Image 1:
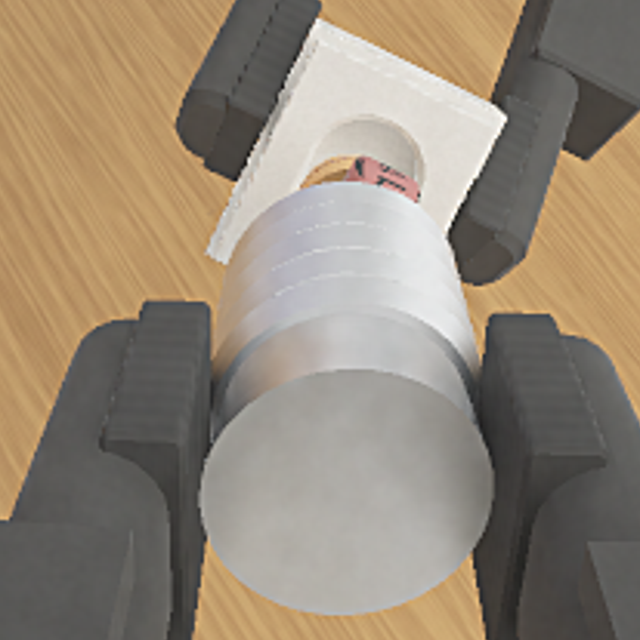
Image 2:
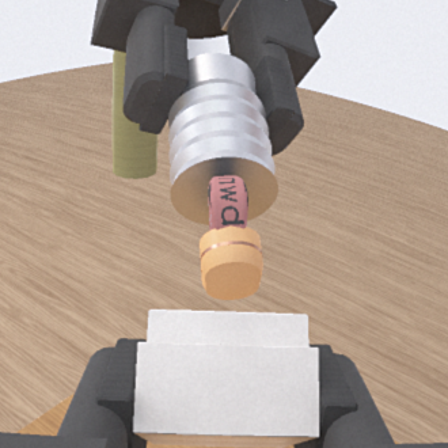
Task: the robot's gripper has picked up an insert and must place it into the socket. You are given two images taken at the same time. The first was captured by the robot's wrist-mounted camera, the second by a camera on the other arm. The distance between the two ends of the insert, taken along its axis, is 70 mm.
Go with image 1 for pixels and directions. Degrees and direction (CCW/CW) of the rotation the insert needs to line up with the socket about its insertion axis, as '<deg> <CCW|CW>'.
1.9 CCW

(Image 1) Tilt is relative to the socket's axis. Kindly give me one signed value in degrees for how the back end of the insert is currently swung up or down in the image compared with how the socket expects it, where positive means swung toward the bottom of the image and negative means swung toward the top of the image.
+8.1°

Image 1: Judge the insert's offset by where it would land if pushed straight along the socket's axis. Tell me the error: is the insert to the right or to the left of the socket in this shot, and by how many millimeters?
To the left, 2.5 millimeters

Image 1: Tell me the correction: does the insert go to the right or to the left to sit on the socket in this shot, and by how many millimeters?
To the right, 2.5 millimeters

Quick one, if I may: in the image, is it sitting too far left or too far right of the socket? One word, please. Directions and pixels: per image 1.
left

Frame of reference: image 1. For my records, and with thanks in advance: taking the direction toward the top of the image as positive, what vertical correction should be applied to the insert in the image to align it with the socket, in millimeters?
+0.9 mm

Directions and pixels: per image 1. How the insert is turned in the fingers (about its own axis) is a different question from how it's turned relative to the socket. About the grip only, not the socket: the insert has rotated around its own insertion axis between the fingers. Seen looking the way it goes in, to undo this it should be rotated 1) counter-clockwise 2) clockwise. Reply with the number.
1
